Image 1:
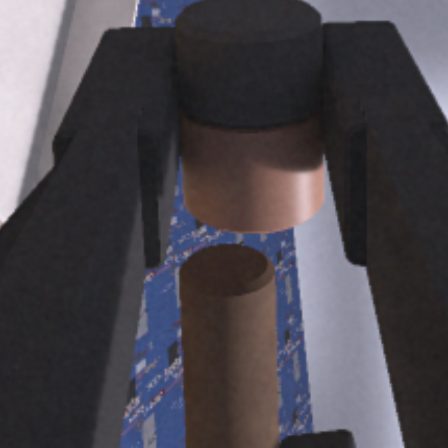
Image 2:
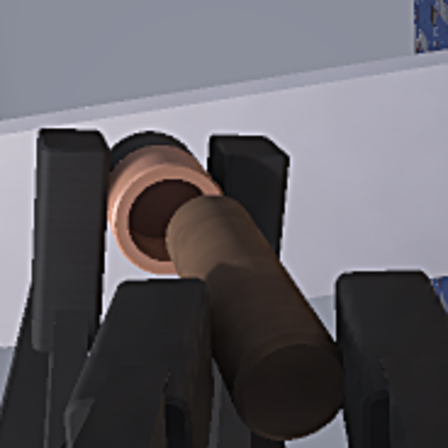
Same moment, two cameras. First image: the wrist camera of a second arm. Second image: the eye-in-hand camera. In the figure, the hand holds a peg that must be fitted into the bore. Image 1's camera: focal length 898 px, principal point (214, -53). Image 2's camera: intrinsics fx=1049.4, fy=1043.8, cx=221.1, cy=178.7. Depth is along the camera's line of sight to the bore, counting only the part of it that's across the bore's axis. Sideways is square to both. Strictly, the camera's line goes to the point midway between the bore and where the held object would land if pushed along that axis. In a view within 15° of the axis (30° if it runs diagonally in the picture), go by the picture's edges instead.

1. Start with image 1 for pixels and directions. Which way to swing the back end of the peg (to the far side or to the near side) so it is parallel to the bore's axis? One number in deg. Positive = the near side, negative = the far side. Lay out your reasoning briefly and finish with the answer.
Tip at (226, 263)
20 mm back along its center line: (231, 404)
If it were straight, that would be at (231, 398)
The difference has a component of 6.6 px to the near side
At about 5.41 px/mm, that's 6.6 / 5.41 = 1.2 mm
Its back end leans asin(1.2 / 20) = 3° that way, so its tip points to the far side
Answer: -3

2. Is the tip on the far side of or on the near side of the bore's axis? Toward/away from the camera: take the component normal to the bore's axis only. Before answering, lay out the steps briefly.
Image 1: tip at (226, 263), bore at (253, 197)
Image 2: tip at (208, 234), bore at (171, 220)
Let g be the gap along the axis, d the offset away from image 1's camera, and s the offset to the right in image 1
s ≈ -3.7 mm
In image 1 it looks 8.1 mm out along the axis: 0.88 g - 0.48 d - 0.01 s = 8.1
In image 2 it looks 4.2 mm out along the axis: 0.33 g - 0.79 d - 0.51 s = 4.2
Solving: g = 9.8 mm, d = 1.2 mm
Answer: far side

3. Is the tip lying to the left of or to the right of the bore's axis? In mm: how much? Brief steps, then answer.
Tip at (226, 263), bore at (253, 197)
Gap along the axis ≈ 9.8 mm
Pushed straight in, it lands at (224, 194)
Its miss has a component of 29.4 px left
Scale that way ≈ 7.99 px/mm
Offset = 29.4 / 7.99 = 3.7 mm
Answer: 3.7 mm left

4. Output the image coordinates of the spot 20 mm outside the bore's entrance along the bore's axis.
(257, 338)

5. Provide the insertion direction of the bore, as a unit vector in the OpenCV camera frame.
[-0.04, -0.97, -0.23]

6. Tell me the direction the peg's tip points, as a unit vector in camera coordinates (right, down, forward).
[-0.03, -0.99, -0.17]

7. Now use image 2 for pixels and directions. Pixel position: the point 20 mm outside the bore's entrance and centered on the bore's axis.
(195, 264)

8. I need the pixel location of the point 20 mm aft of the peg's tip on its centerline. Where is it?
(240, 292)

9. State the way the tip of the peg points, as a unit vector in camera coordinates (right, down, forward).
[-0.21, -0.31, 0.93]

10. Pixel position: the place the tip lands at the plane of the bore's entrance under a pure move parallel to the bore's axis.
(195, 214)

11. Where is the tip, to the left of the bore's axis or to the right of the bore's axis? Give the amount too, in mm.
3.6 mm right

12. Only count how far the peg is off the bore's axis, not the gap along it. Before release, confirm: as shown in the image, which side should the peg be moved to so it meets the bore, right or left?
Left
